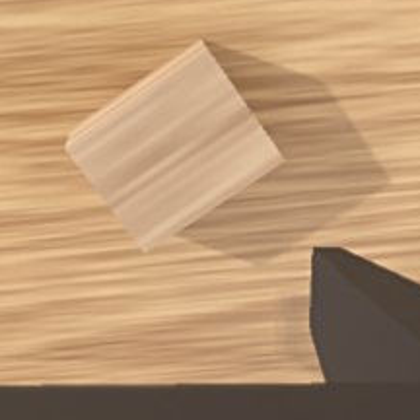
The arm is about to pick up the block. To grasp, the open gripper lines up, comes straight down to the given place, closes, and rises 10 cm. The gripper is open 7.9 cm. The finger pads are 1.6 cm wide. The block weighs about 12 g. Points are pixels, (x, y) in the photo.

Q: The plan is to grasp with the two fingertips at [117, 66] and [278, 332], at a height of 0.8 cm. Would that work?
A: Yes.
